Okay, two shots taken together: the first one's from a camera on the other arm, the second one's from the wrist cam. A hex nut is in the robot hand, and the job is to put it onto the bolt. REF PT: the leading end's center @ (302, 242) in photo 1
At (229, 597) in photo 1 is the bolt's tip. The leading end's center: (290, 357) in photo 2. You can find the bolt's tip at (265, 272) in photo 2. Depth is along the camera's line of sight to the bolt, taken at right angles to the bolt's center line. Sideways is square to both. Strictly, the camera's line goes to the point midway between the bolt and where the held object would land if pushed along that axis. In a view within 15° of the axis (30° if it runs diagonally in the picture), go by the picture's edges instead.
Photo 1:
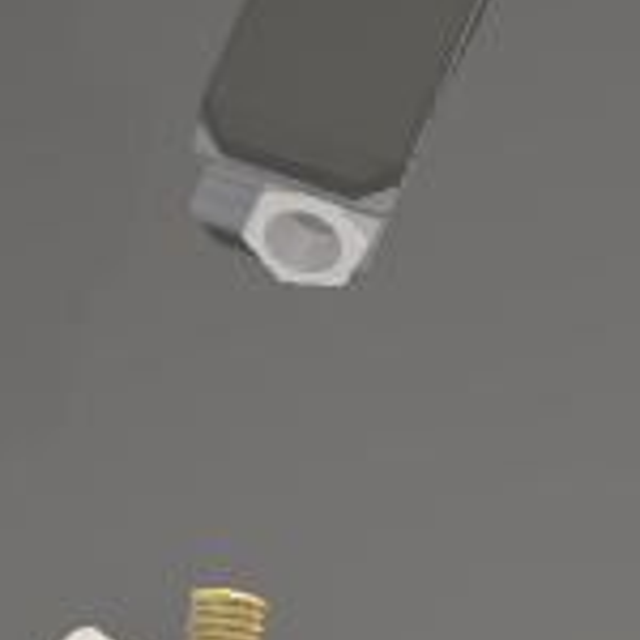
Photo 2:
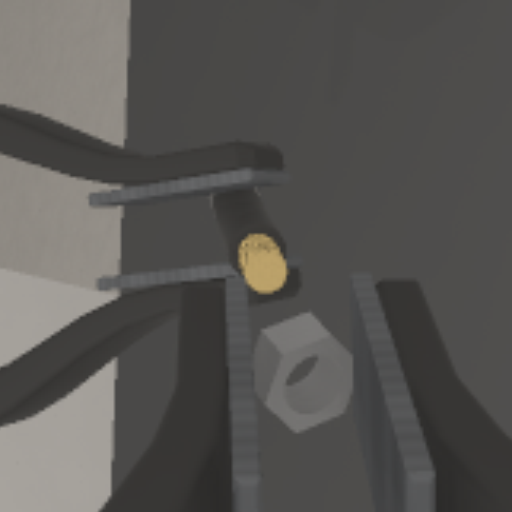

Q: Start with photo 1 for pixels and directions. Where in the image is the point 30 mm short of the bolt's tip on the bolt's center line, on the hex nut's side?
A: (287, 250)

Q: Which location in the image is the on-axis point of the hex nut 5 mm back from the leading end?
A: (322, 204)

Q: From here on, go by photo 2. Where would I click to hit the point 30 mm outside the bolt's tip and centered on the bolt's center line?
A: (297, 345)

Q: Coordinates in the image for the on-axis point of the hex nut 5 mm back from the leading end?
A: (313, 383)

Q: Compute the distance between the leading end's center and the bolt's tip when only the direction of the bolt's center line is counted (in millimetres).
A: 30.5 mm

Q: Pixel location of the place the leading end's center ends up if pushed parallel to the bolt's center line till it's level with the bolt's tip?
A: (259, 280)

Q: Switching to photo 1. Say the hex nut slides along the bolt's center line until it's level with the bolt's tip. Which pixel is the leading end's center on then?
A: (244, 597)

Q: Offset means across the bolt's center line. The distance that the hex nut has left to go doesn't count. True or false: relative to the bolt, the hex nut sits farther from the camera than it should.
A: False

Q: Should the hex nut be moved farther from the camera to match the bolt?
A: Yes

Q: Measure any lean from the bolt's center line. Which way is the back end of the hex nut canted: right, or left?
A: It's canted right.

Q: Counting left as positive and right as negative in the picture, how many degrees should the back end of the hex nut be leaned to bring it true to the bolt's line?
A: 13°

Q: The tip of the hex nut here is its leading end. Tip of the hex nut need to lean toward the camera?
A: No

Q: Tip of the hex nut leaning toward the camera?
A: Yes
